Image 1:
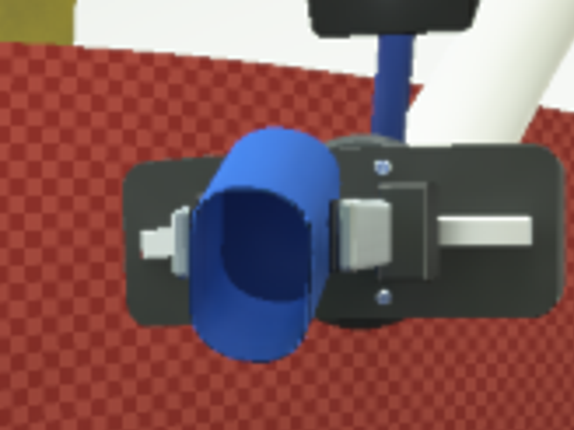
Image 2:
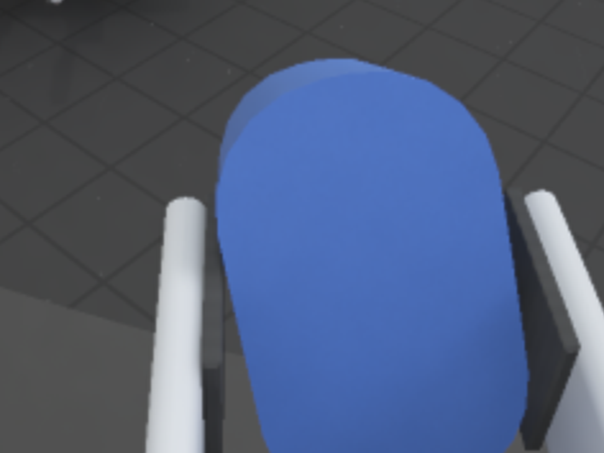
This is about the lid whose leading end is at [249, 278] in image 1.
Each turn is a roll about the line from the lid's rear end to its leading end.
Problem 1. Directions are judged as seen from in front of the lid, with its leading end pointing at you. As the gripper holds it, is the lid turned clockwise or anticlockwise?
clockwise
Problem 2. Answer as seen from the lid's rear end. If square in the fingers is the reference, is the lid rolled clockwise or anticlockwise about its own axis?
anticlockwise
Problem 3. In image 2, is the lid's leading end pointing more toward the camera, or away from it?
away
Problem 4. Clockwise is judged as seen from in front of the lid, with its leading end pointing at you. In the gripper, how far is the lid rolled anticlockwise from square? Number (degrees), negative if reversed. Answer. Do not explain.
-12
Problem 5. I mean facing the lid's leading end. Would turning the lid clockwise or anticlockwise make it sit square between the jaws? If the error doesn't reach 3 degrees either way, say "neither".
anticlockwise
